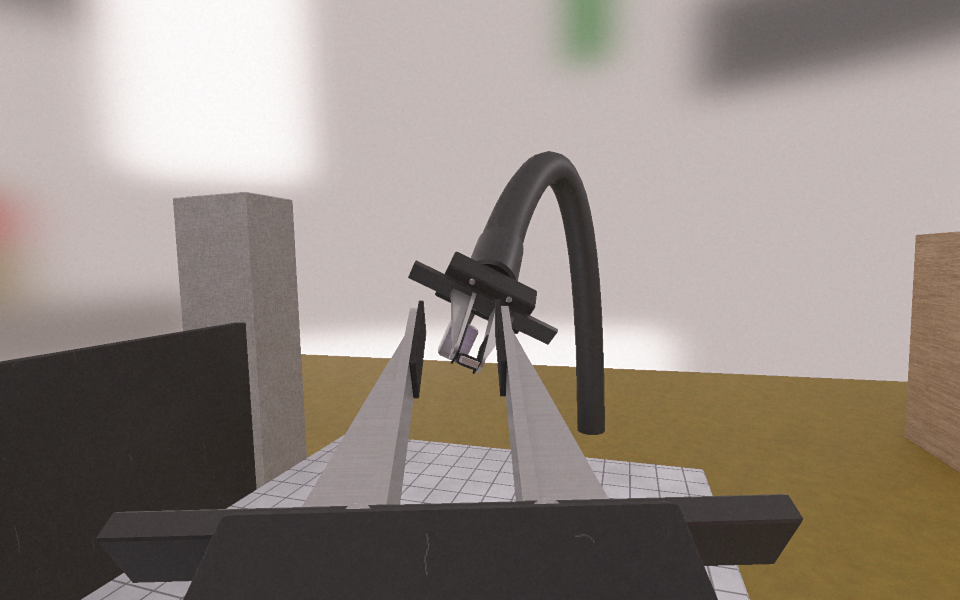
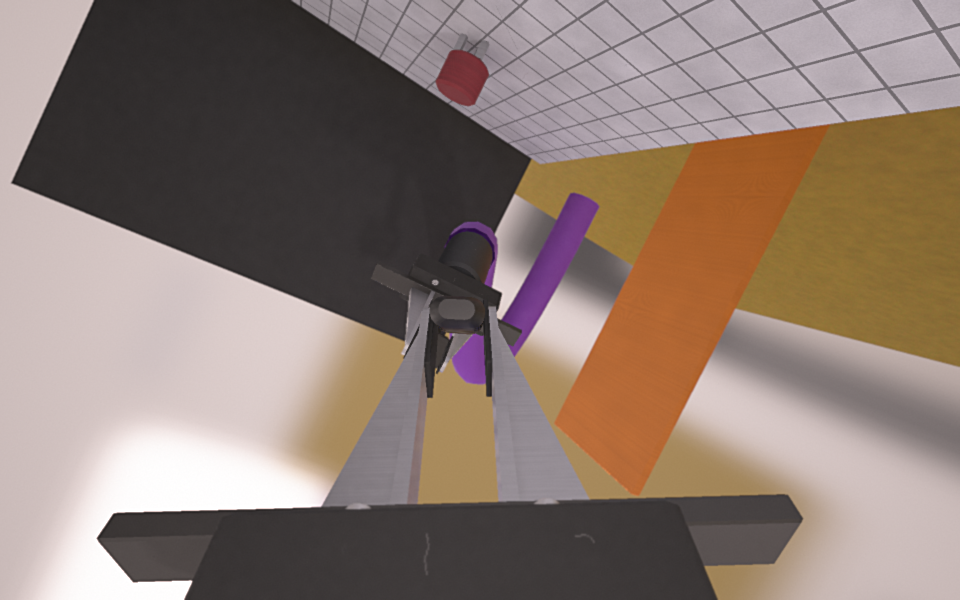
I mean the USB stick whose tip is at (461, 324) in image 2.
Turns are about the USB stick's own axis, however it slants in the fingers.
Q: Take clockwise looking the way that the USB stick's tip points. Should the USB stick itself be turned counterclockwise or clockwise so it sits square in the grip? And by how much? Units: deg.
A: counterclockwise, 4 deg
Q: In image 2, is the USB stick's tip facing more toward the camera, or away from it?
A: away
